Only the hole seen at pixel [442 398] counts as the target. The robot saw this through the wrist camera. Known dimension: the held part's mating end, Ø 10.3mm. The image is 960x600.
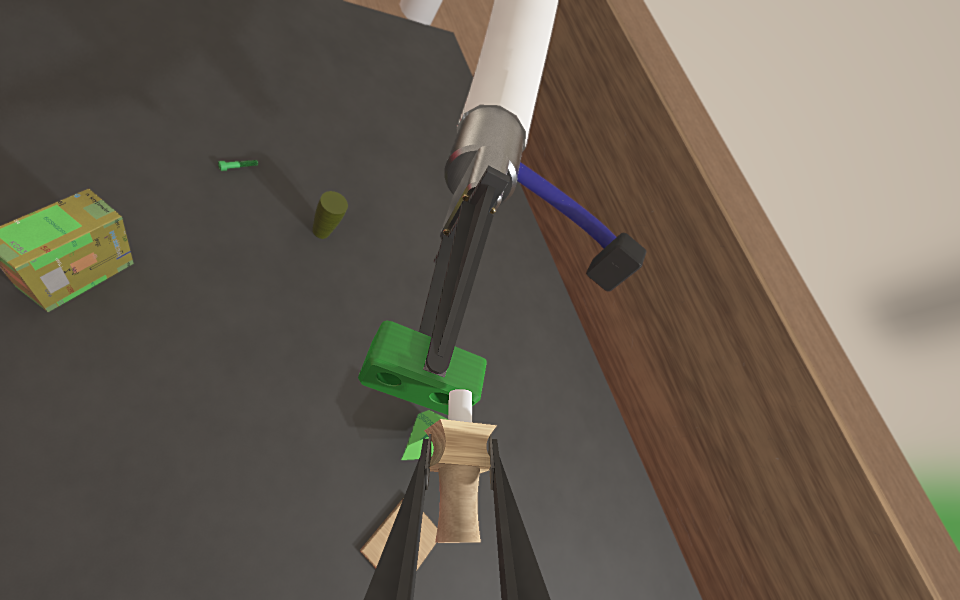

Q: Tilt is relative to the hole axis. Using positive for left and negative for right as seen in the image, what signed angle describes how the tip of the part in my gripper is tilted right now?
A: 11°
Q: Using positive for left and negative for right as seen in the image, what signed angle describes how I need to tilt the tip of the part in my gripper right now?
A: -11°
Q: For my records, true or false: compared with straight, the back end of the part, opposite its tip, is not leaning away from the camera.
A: False
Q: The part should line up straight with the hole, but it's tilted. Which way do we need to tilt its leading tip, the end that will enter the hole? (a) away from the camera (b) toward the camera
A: a
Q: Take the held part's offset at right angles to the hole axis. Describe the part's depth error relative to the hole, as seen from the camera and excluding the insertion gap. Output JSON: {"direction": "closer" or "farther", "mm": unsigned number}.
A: {"direction": "closer", "mm": 15.7}
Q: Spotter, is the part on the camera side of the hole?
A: Yes
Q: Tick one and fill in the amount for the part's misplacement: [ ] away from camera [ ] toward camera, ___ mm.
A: Toward camera, 15.7 mm
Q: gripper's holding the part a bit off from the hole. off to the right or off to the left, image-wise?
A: to the right
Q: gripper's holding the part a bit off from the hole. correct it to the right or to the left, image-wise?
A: to the left
